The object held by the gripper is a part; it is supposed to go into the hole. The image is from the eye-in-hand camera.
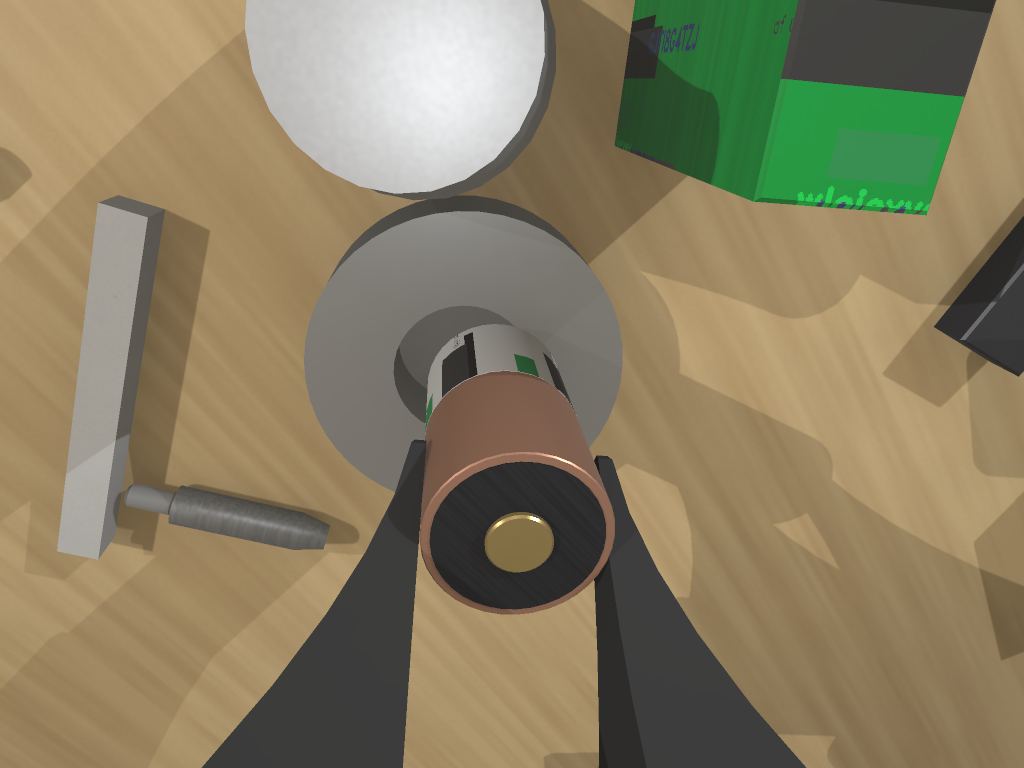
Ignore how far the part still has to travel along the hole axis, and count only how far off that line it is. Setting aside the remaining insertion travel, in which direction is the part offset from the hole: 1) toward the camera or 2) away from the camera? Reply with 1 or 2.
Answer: 2
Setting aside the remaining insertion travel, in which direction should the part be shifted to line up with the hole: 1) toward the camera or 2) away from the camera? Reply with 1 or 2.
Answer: 1
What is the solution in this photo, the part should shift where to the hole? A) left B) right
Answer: A
